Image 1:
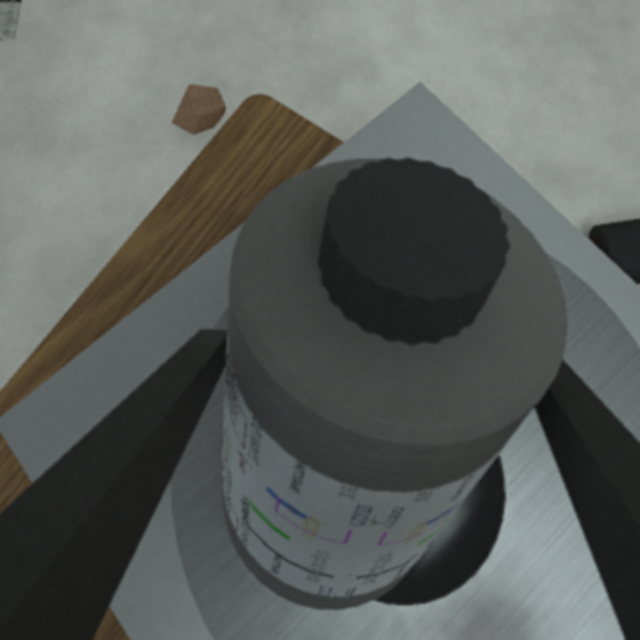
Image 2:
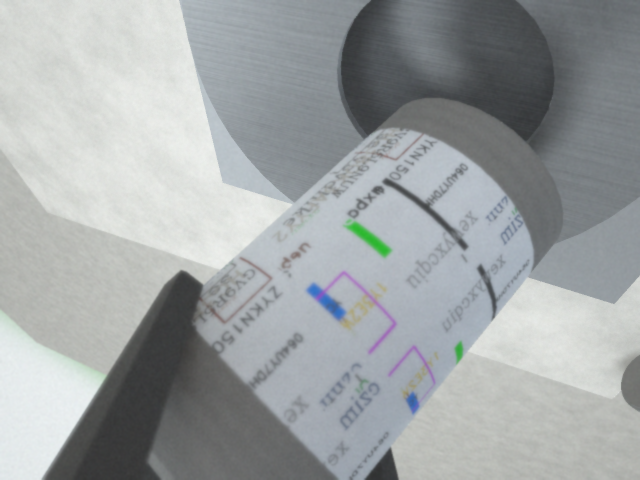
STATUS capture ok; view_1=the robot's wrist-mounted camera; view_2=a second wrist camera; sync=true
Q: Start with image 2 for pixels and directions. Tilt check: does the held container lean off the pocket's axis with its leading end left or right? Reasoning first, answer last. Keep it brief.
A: Leading end at (467, 181)
50 mm back along its center line: (349, 304)
If it were straight, that would be at (419, 322)
The difference has a component of 70.1 px left
At about 4.31 px/mm, that's 70.1 / 4.31 = 16.3 mm
Its rear end leans asin(16.3 / 50) = 19° that way, so its leading end points right
Answer: right
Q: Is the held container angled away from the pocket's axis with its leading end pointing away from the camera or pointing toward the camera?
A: toward
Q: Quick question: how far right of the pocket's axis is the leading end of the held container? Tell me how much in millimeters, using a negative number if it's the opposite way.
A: 18.4
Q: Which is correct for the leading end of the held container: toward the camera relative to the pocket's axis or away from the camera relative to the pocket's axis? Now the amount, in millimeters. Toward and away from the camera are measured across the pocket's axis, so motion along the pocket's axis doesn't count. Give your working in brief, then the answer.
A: Leading end at (467, 181), pocket at (435, 91)
Gap along the axis ≈ 19.6 mm
Pushed straight in, it lands at (480, 141)
Its miss has a component of 32.8 px away from the camera
Scale that way ≈ 2.92 px/mm
Offset = 32.8 / 2.92 = 11.2 mm
Answer: away, 11.2 mm
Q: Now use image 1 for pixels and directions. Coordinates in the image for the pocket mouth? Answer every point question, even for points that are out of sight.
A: (399, 481)
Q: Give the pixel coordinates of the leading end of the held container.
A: (327, 489)
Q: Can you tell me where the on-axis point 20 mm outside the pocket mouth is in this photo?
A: (406, 485)
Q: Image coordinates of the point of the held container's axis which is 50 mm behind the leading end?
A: (355, 406)
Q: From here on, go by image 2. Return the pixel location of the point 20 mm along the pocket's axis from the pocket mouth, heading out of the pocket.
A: (416, 128)
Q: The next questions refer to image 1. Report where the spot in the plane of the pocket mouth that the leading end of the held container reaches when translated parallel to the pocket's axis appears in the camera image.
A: (328, 485)
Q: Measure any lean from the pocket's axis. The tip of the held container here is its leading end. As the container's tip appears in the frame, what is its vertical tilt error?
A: Tip tilted down
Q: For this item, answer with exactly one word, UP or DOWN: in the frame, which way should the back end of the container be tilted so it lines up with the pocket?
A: DOWN
